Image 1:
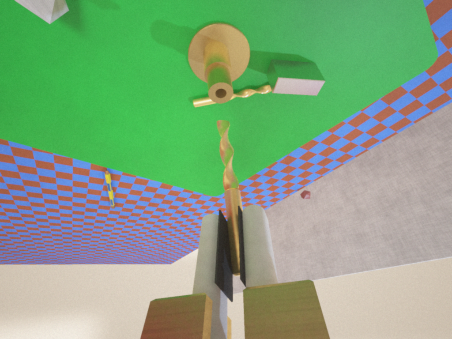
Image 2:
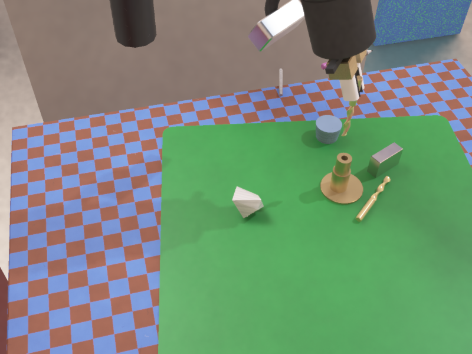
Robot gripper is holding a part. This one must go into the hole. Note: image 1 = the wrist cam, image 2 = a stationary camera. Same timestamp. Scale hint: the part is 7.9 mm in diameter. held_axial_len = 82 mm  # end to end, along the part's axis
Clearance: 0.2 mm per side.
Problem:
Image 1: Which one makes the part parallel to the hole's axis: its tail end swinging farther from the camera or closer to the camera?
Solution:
Closer
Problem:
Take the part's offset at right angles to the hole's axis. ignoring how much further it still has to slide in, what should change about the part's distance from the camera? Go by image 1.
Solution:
make it farther
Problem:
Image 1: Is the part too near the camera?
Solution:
Yes
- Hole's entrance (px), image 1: [220, 93]
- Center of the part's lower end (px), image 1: [223, 122]
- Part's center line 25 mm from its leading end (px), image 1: [227, 156]
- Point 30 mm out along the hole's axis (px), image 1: [224, 123]
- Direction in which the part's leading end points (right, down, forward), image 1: [-0.10, -0.85, 0.52]
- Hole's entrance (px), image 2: [344, 158]
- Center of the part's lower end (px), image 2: [344, 134]
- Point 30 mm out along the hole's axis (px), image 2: [348, 139]
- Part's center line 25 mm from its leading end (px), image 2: [348, 118]
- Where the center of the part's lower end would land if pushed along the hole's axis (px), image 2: [339, 155]
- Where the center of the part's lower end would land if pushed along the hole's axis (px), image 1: [218, 86]
